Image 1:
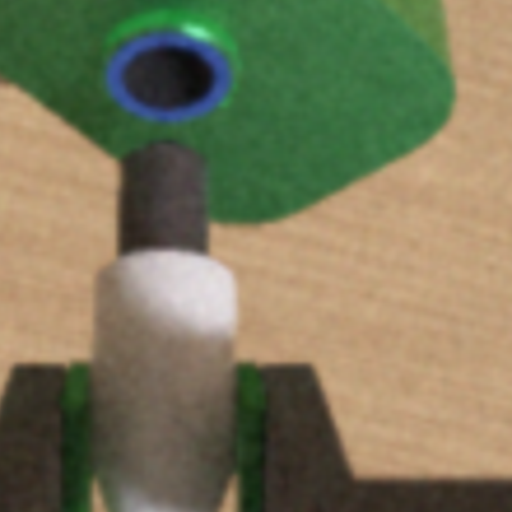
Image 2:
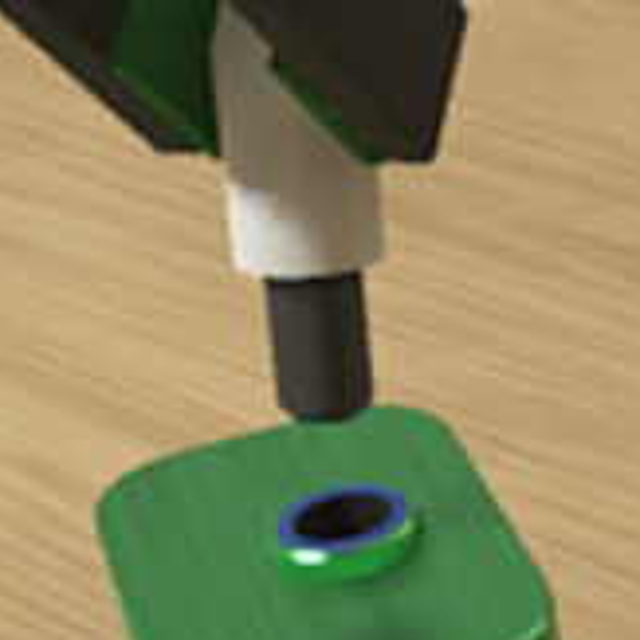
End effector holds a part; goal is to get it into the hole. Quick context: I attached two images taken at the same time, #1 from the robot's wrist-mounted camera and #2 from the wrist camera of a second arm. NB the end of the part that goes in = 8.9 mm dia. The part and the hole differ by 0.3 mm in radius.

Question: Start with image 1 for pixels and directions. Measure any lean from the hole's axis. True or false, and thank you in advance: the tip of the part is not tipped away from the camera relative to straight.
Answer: True
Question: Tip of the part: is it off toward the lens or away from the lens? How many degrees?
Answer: Toward the lens, 13°
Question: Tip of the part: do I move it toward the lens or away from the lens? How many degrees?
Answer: Away from the lens, 13°
